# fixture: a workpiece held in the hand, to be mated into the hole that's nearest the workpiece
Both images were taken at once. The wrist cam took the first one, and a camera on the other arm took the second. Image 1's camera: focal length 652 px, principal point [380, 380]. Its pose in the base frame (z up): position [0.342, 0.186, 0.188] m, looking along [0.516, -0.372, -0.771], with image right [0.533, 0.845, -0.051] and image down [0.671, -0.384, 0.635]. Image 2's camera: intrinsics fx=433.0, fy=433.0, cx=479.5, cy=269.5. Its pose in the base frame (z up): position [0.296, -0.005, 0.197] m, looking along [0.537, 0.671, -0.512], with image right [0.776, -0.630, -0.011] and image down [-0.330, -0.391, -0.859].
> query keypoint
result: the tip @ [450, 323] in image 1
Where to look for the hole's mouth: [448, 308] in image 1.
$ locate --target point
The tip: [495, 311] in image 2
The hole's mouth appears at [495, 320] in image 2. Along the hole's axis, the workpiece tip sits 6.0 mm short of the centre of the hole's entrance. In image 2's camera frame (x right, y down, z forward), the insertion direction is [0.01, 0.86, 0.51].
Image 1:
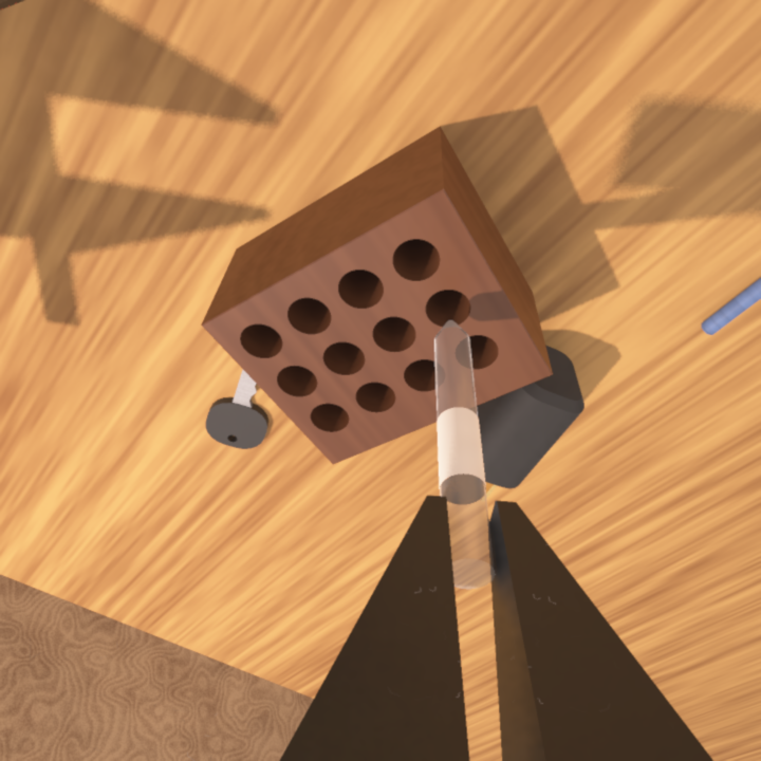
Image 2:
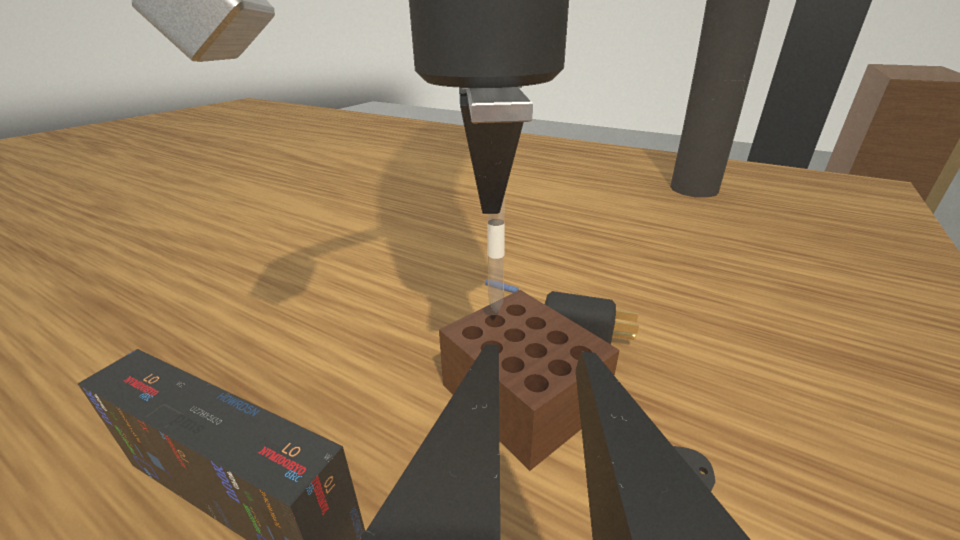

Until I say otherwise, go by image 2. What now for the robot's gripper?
It's lined up and straight, so push it straight in.
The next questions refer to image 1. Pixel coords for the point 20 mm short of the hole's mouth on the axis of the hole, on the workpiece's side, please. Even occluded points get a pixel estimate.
[450, 355]
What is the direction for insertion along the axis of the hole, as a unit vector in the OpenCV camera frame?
[0.05, -0.63, 0.77]
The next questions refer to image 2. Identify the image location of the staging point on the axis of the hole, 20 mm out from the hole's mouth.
[495, 292]
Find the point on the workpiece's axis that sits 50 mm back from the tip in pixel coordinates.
[496, 232]
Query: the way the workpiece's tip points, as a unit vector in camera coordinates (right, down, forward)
[0.02, 0.86, 0.51]
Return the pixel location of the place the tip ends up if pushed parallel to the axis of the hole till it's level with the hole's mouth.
[495, 320]
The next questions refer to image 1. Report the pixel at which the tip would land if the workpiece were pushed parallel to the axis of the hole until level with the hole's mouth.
[449, 310]
